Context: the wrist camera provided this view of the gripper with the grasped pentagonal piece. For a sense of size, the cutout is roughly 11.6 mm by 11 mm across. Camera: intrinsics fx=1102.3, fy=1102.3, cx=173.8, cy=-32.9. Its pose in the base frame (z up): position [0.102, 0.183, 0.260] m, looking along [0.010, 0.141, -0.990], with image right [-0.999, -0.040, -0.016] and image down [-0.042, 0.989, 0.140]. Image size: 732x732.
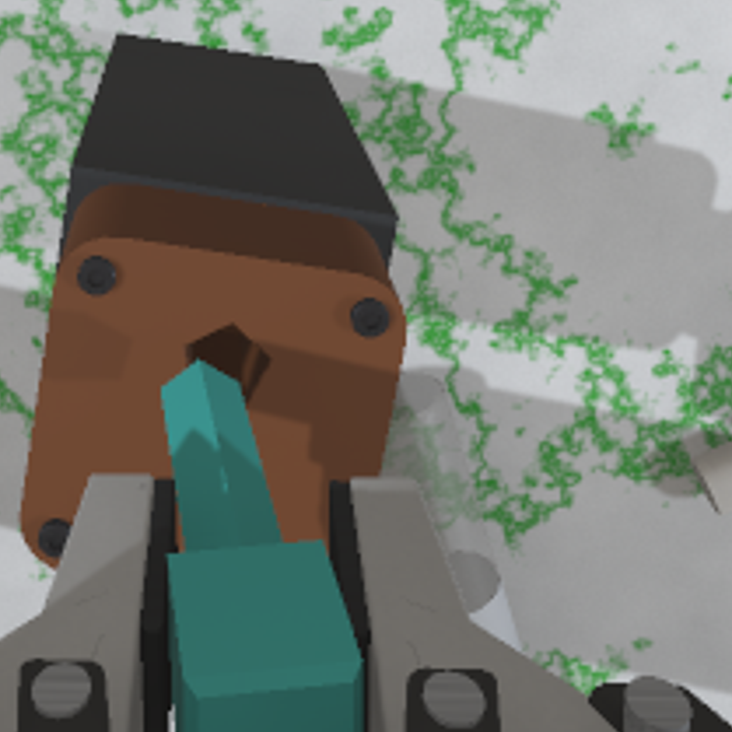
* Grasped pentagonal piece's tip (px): [199, 397]
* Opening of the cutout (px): [225, 366]
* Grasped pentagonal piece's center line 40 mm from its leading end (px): [253, 648]
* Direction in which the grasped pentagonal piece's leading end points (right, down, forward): [-0.10, -0.19, 0.98]
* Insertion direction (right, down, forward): [0.02, -0.14, 0.99]
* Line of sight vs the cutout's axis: 28 degrees
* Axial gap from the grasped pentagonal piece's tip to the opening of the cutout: 8.4 mm
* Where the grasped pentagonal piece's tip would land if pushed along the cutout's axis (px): [199, 364]
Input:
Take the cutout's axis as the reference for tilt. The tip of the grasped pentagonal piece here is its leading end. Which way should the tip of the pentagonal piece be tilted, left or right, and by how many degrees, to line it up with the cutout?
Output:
Right, 6 degrees
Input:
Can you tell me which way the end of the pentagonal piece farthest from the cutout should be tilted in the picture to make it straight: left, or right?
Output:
Left
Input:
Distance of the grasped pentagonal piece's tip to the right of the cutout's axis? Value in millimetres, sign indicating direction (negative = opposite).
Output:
-3.4
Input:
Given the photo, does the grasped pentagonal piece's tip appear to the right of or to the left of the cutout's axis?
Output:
Left
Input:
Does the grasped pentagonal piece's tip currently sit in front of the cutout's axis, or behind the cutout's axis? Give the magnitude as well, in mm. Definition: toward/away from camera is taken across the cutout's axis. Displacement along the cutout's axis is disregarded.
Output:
In front, 0.5 mm
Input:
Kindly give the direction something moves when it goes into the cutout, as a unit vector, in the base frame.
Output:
[0.00, 0.00, -1.00]
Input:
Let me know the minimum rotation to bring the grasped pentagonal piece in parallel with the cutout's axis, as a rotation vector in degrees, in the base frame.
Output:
[2, 7, 0]
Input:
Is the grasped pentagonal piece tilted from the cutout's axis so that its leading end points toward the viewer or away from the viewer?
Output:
Toward
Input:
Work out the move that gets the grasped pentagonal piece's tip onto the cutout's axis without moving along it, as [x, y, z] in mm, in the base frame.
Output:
[-3.5, 0.2, 0.0]
